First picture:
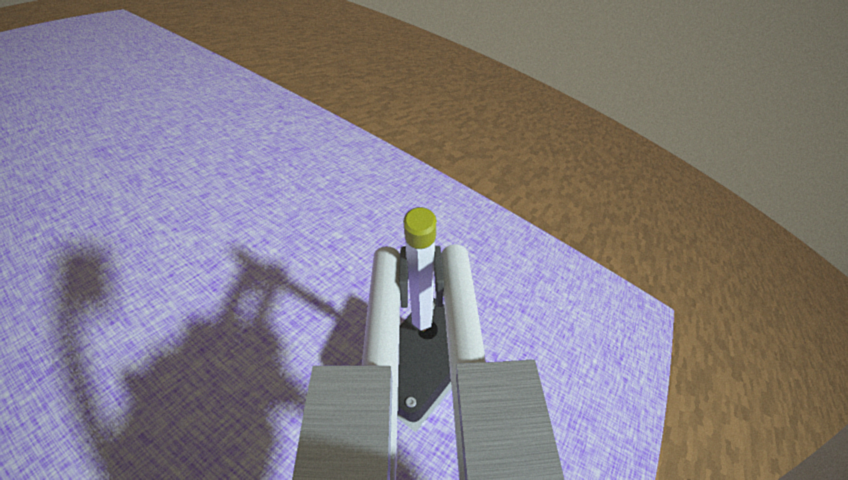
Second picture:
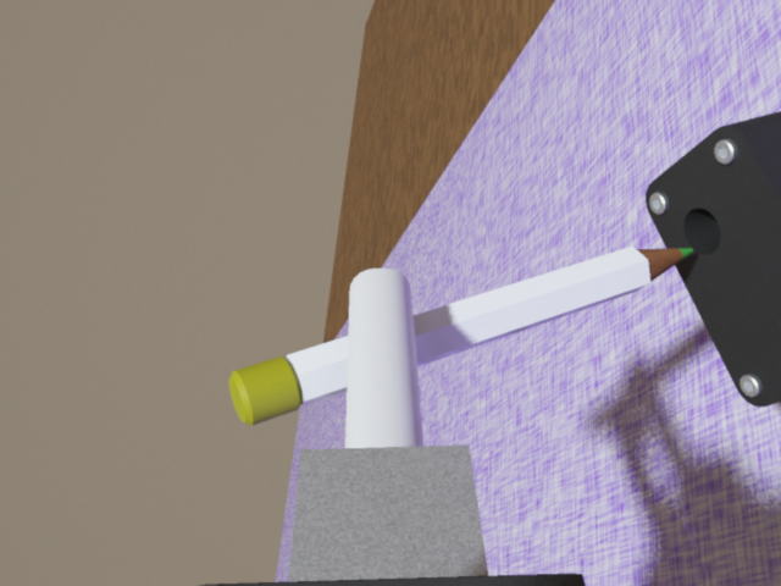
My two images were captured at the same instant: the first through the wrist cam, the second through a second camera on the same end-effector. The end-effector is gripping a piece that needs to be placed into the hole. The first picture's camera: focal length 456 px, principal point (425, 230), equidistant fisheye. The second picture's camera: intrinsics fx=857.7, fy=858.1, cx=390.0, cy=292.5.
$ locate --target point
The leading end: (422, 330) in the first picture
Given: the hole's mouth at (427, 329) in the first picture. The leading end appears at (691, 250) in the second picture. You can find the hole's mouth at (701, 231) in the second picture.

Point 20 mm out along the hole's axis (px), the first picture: (427, 316)
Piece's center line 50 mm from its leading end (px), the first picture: (421, 293)
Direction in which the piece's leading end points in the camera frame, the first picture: [0.00, 0.51, 0.86]
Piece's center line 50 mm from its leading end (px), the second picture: (506, 311)
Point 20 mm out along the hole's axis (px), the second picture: (633, 253)
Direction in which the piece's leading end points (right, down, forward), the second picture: [0.88, -0.27, 0.39]
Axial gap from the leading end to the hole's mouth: 4.5 mm
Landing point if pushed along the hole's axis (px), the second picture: (706, 245)
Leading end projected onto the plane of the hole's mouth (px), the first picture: (422, 333)
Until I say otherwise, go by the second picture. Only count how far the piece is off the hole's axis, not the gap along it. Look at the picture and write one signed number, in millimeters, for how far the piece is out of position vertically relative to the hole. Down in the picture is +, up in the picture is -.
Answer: +3.3 mm
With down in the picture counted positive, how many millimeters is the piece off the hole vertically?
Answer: 3.3 mm
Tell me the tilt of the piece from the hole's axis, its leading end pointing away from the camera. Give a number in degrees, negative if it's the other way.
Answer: 0
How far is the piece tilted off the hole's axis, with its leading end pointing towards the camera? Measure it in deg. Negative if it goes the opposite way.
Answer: 0
